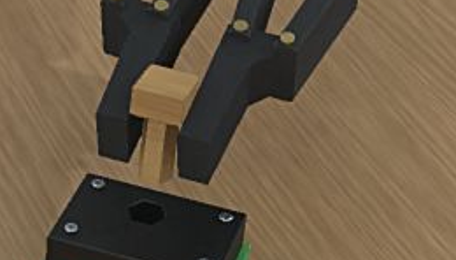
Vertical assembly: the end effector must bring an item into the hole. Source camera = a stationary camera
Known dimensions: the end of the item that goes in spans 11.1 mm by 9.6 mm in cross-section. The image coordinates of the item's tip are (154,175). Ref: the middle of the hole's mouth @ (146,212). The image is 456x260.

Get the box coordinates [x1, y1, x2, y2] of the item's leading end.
[137, 166, 171, 184]
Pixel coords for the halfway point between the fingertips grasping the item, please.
(152,149)
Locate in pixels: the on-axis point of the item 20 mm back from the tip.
(162,118)
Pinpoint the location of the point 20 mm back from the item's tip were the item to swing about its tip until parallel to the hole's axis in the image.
(159,121)
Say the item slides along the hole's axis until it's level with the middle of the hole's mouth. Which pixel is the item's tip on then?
(151,206)
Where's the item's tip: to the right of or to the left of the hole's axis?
right
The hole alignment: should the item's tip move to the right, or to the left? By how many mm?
1.2 mm left
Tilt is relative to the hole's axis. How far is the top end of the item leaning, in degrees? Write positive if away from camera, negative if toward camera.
+5°
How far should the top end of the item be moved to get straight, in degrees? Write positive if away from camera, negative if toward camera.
-5°
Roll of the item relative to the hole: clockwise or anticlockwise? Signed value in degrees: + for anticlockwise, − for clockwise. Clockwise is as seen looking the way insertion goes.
-1
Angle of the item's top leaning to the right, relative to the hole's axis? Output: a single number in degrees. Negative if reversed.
1
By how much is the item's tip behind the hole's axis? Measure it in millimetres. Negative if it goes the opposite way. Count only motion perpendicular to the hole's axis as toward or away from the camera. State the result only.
3.2
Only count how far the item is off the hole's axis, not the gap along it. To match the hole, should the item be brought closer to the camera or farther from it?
Closer
